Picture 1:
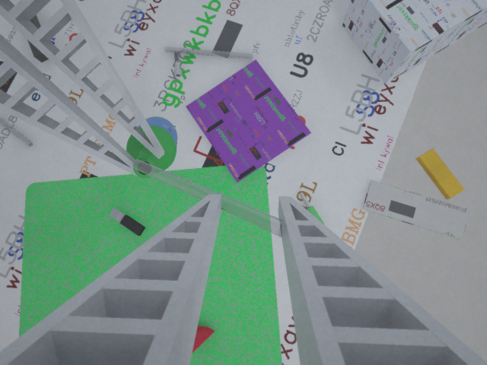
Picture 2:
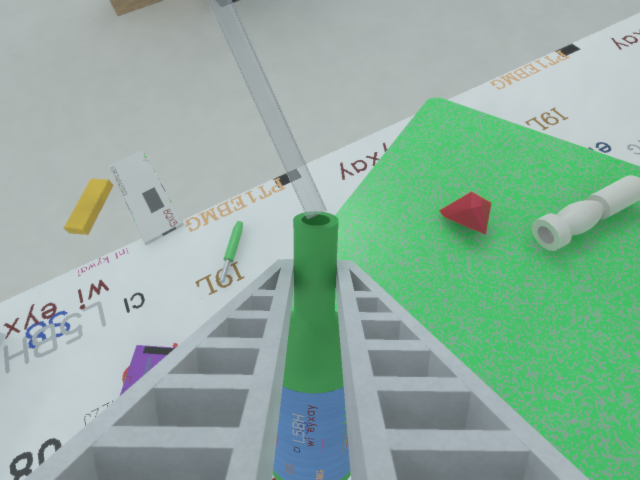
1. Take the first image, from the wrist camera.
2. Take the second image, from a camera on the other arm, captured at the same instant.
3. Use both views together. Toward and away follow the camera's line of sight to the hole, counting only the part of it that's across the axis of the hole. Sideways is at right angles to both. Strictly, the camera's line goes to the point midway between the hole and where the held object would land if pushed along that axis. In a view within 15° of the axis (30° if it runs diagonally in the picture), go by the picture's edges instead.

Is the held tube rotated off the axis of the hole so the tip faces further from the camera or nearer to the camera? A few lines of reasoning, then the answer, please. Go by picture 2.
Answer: If it were straight, the held tube would be seen about 68° from end-on
It's seen about 91° from end-on
Its rear end leans 91 - 68 = 23° further from the camera, so its tip points nearer to the camera
=> Nearer
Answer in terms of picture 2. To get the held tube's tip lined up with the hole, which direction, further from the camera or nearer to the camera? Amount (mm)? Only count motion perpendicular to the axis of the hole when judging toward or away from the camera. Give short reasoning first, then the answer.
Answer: Picture 2: tip at (317, 214), hole at (315, 219)
Picture 1: tip at (137, 164), hole at (144, 168)
Let g be the gap along the axis, d the offset away from picture 2's camera, and s the offset to the right in picture 2
s ≈ 0.4 mm
In picture 2 it looks 1.3 mm out along the axis: 0.92 g + 0.39 d = 1.3
In picture 1 it looks -4.6 mm across the axis (right is positive): 0.9 d - 0.43 s = -4.6
Solving: g = 3.5 mm, d = -4.9 mm
=> 4.9 mm further
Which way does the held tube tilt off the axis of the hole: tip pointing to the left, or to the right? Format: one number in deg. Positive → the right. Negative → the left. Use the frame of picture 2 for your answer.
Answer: 26
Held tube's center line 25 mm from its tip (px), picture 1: (159, 174)
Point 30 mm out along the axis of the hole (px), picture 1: (137, 185)
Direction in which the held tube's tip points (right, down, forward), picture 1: [-0.70, -0.25, 0.66]
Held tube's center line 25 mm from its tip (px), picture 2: (278, 129)
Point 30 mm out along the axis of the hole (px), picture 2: (317, 109)
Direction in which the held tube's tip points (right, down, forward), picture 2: [0.41, 0.91, 0.04]
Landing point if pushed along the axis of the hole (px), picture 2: (317, 226)
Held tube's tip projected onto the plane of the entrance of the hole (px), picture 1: (137, 162)
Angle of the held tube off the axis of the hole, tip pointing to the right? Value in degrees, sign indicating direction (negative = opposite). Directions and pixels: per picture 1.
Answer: -30
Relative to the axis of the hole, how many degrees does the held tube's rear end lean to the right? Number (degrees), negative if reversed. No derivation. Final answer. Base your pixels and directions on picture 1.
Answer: 30
